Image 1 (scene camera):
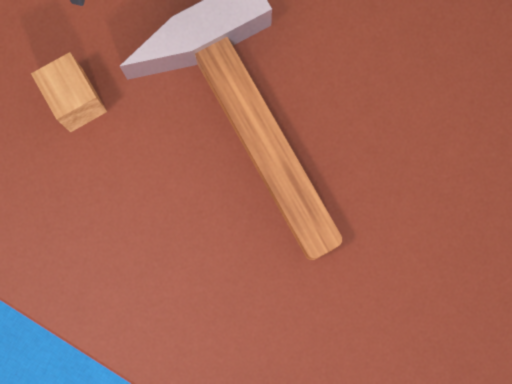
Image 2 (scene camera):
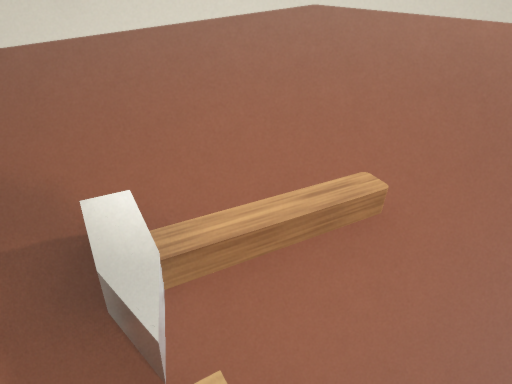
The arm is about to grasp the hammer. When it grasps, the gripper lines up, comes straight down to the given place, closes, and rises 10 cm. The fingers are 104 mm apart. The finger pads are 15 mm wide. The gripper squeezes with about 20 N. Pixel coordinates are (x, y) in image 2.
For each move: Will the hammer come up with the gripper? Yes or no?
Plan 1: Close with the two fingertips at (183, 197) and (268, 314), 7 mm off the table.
Yes
